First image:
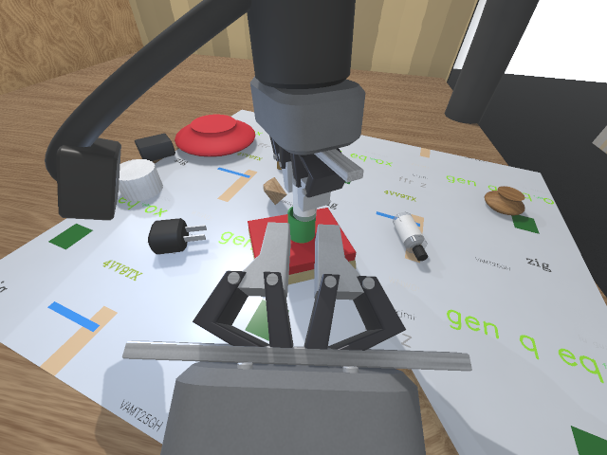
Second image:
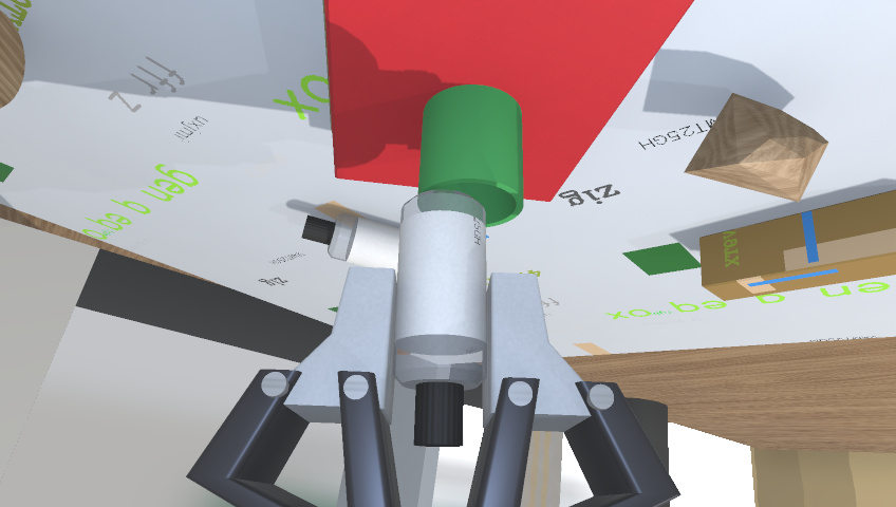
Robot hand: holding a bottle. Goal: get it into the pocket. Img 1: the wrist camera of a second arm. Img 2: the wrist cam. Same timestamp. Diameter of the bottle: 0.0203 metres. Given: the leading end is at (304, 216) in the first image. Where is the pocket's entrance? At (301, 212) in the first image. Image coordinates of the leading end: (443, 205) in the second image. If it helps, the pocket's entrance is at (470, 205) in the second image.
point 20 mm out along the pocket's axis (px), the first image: (301, 193)
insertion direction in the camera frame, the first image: [-0.02, 0.79, 0.61]
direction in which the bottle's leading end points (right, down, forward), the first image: [-0.01, 0.81, 0.59]
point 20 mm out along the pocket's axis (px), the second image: (468, 283)
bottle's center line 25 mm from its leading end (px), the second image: (441, 305)
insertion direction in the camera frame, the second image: [0.04, -0.92, 0.39]
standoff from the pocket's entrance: 0.3 mm
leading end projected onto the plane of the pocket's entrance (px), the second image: (443, 204)
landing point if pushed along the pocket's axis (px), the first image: (304, 216)

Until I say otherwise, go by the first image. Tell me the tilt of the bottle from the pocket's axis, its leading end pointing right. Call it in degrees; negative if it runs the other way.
0

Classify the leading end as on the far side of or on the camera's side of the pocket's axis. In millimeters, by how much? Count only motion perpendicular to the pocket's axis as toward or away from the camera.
5.9 mm to the camera's side

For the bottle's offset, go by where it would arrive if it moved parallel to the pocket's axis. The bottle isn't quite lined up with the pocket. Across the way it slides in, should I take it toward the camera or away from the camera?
away

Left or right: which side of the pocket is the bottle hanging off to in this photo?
right

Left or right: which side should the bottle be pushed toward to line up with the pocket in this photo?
left

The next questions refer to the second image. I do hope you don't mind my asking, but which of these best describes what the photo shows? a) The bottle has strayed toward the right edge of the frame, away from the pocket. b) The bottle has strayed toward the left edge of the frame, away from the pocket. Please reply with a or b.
b
